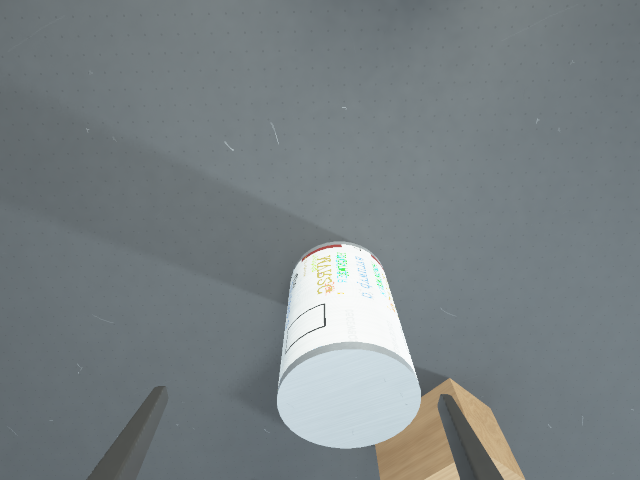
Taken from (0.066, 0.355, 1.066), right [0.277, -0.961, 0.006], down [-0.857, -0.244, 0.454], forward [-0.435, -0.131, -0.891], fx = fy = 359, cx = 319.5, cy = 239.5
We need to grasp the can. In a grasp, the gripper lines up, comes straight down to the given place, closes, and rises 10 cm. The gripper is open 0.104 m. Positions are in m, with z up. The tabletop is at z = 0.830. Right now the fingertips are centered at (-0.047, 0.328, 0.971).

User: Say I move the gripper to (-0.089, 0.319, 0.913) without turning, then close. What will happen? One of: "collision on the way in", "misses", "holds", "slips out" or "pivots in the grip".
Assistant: collision on the way in
